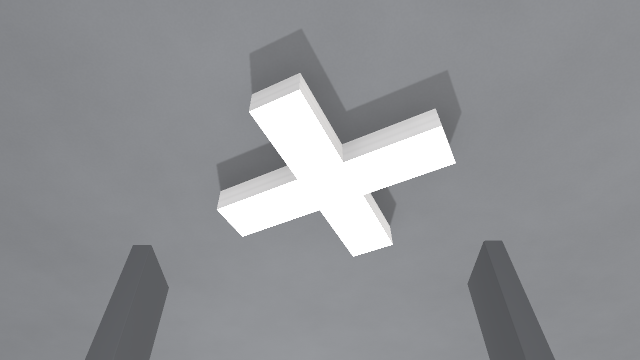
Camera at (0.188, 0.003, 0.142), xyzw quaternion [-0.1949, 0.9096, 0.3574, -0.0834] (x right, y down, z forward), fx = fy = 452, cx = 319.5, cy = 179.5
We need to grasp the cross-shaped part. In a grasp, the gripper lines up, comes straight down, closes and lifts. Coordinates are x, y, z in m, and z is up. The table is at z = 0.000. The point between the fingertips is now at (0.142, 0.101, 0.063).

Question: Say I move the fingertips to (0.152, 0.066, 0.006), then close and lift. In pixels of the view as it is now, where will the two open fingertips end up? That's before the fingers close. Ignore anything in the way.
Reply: (193, 60) and (472, 57)

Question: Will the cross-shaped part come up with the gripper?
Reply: No.

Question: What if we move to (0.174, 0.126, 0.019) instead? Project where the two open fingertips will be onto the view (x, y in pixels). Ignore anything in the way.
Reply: (91, 187) and (336, 184)

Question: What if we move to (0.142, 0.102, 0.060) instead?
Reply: (163, 259) and (471, 255)

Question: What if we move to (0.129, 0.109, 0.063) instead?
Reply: (199, 291) and (493, 287)

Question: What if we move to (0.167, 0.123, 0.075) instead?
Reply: (49, 323) and (370, 319)

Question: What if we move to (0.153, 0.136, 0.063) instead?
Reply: (107, 317) and (383, 314)

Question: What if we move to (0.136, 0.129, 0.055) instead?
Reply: (168, 297) and (434, 294)

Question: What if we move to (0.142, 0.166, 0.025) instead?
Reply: (152, 277) and (360, 274)

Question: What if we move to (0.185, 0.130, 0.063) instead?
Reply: (1, 285) and (304, 282)
